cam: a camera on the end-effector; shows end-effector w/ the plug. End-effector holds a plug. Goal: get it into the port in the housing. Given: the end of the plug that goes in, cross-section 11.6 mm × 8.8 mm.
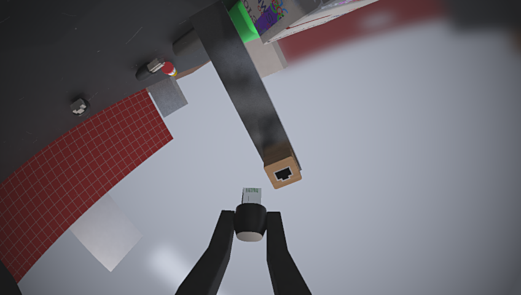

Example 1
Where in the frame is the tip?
(252, 191)

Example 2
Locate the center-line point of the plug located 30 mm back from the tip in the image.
(249, 231)

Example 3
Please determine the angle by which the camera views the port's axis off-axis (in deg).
31°

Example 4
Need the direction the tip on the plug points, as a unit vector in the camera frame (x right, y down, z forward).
[0.02, -0.60, 0.80]

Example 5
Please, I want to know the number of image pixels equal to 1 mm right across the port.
1.3

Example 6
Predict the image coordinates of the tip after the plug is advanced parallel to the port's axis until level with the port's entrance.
(254, 167)

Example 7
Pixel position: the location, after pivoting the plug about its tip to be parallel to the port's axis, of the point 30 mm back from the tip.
(249, 223)

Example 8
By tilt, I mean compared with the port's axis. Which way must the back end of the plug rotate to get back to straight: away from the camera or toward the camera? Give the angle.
Toward the camera, 14°

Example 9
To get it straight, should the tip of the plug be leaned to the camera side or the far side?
Lean it 14° to the far side.

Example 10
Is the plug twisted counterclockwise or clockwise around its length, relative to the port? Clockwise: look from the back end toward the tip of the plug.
Clockwise

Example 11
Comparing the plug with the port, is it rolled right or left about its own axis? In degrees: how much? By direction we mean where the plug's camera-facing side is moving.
Right, 26°

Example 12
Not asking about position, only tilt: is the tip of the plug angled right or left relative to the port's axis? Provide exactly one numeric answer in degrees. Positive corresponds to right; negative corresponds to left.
1

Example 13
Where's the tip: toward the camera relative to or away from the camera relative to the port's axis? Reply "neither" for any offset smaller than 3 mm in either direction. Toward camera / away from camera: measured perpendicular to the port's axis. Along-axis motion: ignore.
Toward

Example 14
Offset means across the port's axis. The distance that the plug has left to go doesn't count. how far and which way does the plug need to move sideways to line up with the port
22 mm right
